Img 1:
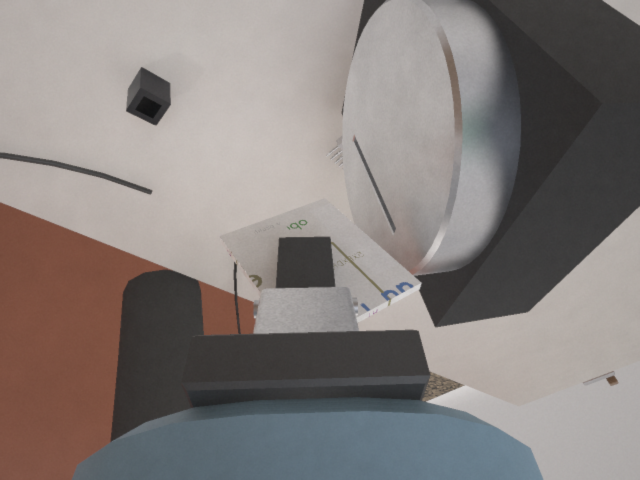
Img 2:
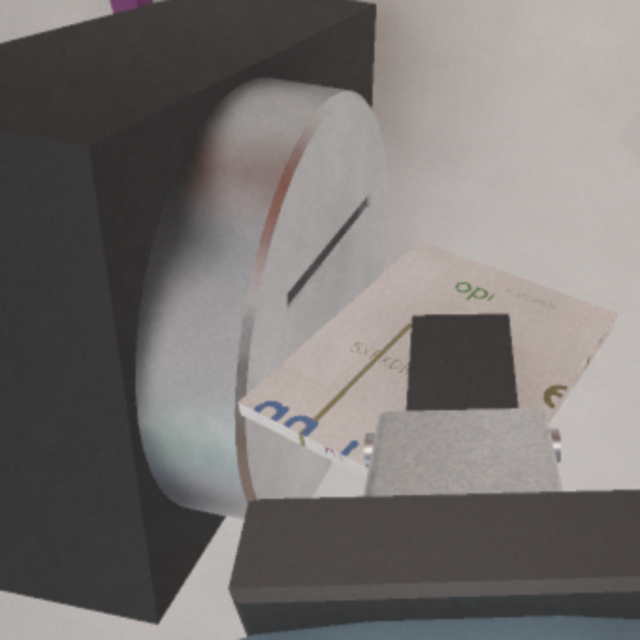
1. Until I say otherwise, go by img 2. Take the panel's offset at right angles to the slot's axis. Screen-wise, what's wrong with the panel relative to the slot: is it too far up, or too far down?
It's too far down on the screen.
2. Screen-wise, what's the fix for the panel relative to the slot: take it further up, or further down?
Take it further up on the screen.
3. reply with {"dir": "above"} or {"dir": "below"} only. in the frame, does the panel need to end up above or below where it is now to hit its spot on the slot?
{"dir": "above"}
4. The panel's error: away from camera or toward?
Toward the camera.
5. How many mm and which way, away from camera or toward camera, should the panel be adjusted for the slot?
26.9 mm away from the camera.
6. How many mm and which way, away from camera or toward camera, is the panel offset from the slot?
26.9 mm toward the camera.
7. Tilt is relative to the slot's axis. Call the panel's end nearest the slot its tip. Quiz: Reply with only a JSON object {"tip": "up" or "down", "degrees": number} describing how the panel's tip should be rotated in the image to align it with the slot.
{"tip": "down", "degrees": 10}
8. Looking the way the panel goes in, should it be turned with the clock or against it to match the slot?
With it
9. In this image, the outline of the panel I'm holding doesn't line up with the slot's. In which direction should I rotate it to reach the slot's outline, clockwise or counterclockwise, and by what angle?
Clockwise, 11°.
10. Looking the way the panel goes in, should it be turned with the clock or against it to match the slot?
With it
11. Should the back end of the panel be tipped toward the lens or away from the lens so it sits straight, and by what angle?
Away from the lens, 17°
